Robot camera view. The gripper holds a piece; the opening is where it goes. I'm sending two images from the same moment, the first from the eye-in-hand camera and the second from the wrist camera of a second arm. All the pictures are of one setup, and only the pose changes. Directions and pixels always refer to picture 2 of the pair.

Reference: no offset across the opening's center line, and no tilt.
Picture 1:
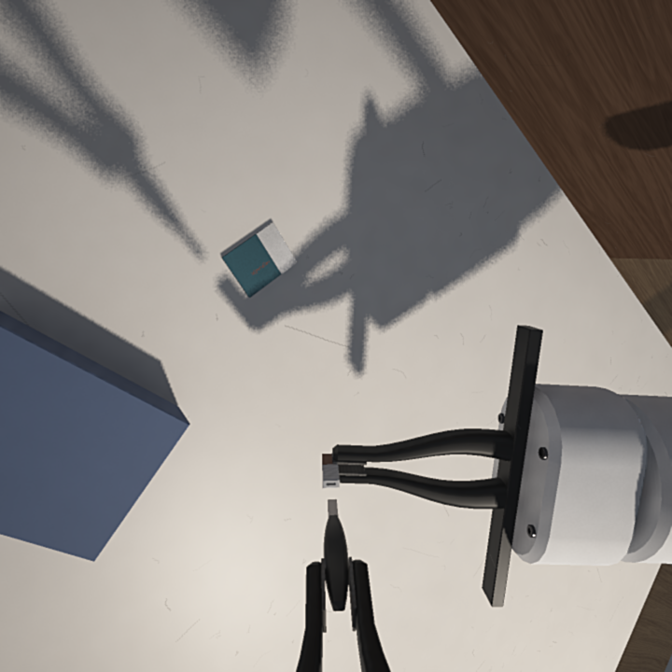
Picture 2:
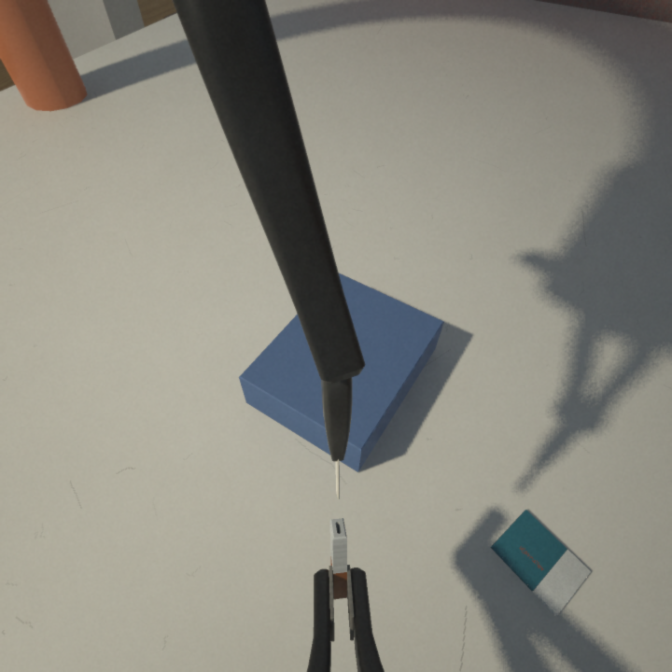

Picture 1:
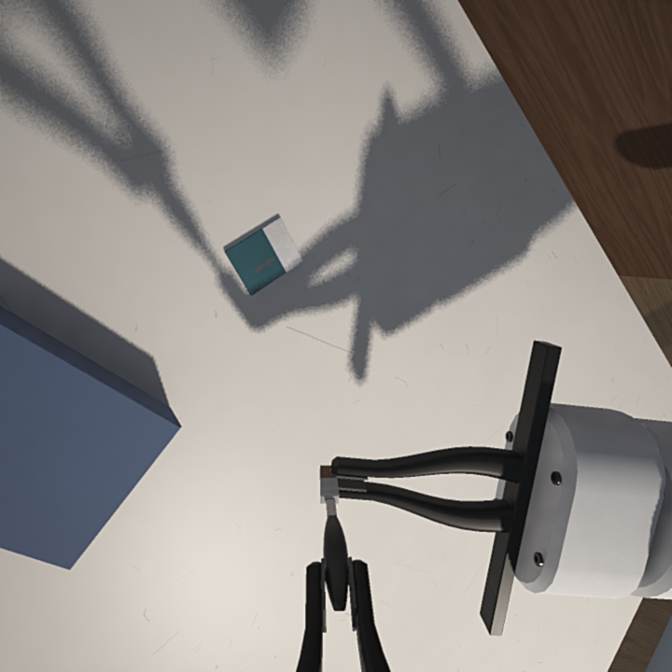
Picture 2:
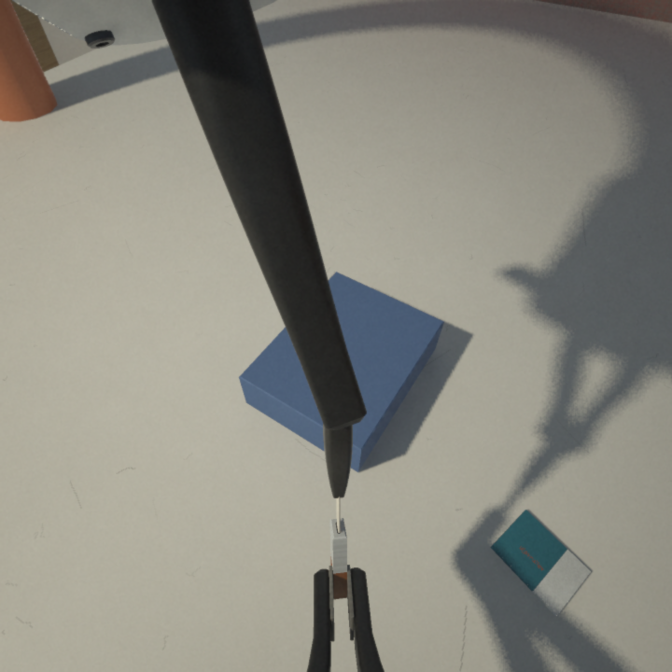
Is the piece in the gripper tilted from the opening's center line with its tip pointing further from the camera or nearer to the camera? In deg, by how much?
1 deg further

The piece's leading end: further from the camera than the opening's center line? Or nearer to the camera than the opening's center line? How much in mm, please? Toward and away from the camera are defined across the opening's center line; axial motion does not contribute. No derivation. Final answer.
0.2 mm nearer

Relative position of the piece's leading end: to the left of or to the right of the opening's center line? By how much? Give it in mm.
0.1 mm right

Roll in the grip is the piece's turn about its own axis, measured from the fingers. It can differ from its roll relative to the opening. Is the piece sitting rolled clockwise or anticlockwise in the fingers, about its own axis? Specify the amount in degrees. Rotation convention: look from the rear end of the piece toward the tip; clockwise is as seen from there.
3 deg clockwise

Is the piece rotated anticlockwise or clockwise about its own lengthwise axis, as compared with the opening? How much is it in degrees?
0 deg
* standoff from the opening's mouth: 0.2 mm
